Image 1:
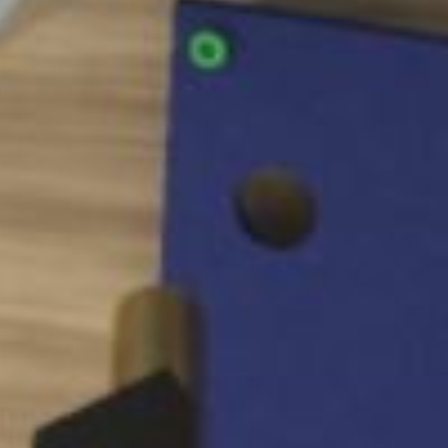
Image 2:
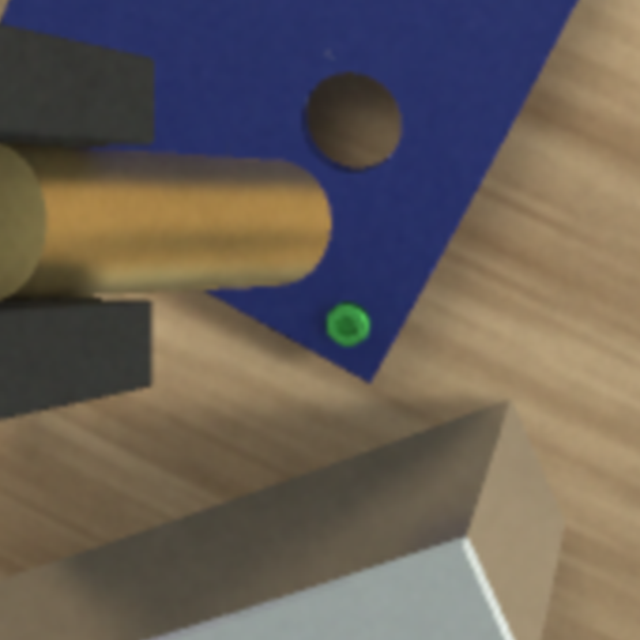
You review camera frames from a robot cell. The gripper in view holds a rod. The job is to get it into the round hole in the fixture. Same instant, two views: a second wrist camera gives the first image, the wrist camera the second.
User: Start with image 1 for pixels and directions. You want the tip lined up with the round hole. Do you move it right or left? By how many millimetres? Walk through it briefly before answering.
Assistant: Tip at (158, 326), round hole at (276, 209)
Gap along the axis ≈ 39.6 mm
Pushed straight in, it lands at (267, 207)
Its miss has a component of 8.9 px left
Scale that way ≈ 7.45 px/mm
Offset = 8.9 / 7.45 = 1.2 mm
Answer: Right, 1.2 mm
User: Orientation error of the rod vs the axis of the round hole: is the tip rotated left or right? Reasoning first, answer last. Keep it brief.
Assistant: Tip at (158, 326)
10 mm back along its center line: (157, 374)
If it were straight, that would be at (126, 362)
The difference has a component of 29.0 px right
At about 8.74 px/mm, that's 29.0 / 8.74 = 3.3 mm
Its back end leans asin(3.3 / 10) = 19° that way, so its tip points left
Answer: Left
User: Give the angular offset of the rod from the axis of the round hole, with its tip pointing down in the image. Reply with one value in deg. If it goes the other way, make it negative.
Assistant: -7
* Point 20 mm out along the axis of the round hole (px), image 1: (225, 265)
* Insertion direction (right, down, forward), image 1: [0.28, -0.38, 0.88]
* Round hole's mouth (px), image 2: (350, 122)
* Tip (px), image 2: (274, 222)
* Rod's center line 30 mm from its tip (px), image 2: (75, 222)
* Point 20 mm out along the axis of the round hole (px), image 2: (311, 164)
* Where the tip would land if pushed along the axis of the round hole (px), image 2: (360, 128)
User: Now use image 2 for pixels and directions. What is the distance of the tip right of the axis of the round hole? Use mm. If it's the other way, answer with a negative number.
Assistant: 1.1
